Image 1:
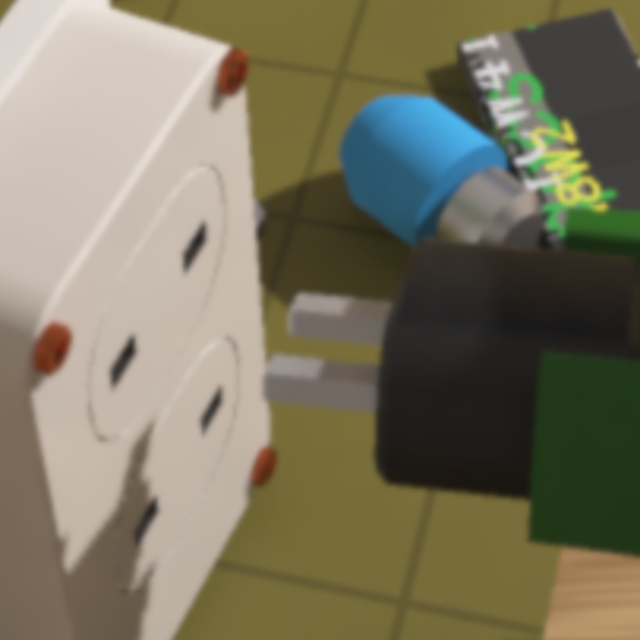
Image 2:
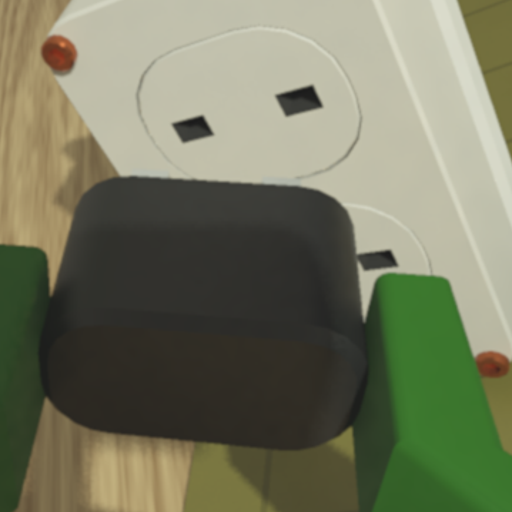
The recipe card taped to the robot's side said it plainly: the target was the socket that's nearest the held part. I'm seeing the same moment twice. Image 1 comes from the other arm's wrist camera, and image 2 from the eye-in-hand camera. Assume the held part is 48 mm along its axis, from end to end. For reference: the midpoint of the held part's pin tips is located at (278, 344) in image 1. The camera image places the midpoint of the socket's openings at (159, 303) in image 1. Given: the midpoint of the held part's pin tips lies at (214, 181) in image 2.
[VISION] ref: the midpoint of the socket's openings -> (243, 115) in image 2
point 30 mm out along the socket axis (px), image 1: (356, 374)
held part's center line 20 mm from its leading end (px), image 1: (424, 359)
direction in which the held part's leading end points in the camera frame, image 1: [-0.98, -0.08, 0.19]
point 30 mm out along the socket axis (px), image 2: (193, 229)
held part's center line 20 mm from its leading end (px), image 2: (208, 255)
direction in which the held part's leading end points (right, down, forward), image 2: [0.15, -0.69, 0.71]
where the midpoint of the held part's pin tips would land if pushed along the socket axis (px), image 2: (243, 115)
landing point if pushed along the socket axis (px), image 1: (160, 301)

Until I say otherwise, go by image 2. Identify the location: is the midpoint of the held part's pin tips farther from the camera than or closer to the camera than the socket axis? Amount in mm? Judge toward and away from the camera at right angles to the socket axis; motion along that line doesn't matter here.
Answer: 0.2 mm closer

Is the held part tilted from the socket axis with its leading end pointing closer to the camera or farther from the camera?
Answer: farther

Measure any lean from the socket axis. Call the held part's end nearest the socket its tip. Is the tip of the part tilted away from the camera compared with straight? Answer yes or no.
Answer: yes

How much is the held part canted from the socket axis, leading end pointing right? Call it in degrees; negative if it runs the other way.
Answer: -11

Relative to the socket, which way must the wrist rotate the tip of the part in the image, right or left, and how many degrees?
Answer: Right, 11 degrees

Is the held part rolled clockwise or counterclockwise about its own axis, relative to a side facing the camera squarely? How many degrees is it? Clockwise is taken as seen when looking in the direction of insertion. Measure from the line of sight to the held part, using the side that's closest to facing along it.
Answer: 0 deg

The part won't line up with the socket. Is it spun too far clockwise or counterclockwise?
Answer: It's spun 30° too far clockwise.

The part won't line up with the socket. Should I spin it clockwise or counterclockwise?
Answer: Spin it 30° counterclockwise.

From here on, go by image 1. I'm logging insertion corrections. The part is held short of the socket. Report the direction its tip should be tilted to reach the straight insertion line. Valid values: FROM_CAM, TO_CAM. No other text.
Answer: FROM_CAM

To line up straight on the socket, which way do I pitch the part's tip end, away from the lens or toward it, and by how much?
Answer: Away from the lens, 8°
